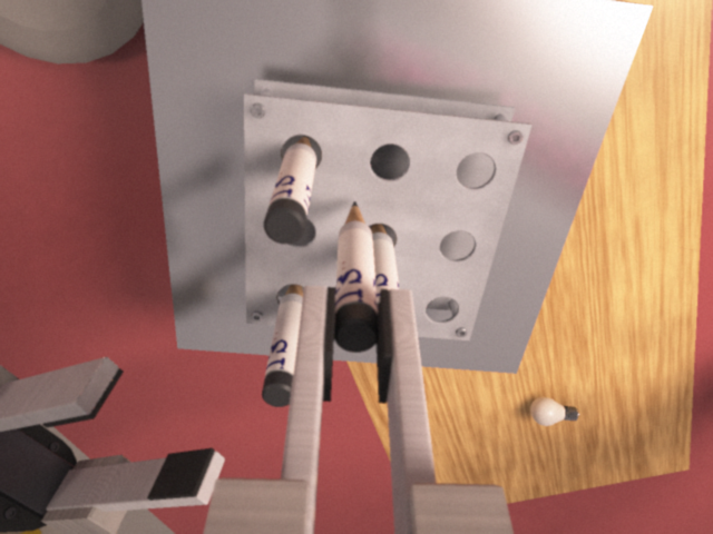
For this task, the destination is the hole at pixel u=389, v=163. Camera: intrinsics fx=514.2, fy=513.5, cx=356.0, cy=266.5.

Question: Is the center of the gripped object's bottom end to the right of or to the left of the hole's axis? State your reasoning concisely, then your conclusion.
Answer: Leading end at [354, 202], hole at [389, 163]
Gap along the axis ≈ 2.8 mm
Pushed straight in, it lands at [354, 199]
Its miss has a component of 37.6 px to the left
Scale that way ≈ 2.38 px/mm
Offset = 37.6 / 2.38 = 15.8 mm
=> Left
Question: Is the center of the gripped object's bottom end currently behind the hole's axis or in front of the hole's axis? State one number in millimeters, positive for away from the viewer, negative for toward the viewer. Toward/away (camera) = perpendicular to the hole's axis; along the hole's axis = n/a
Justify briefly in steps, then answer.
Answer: Leading end at [354, 202], hole at [389, 163]
Gap along the axis ≈ 2.8 mm
Pushed straight in, it lands at [354, 199]
Its miss has a component of 33.2 px away from the viewer
Scale that way ≈ 2.21 px/mm
Offset = 33.2 / 2.21 = 15.0 mm
=> 15.0
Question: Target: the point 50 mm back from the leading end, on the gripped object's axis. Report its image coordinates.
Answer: [355, 264]
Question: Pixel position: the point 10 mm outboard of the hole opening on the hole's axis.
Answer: [391, 172]
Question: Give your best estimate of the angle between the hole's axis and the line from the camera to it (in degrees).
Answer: 21°
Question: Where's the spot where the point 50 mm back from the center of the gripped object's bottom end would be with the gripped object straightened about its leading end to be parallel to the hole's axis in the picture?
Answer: [355, 264]
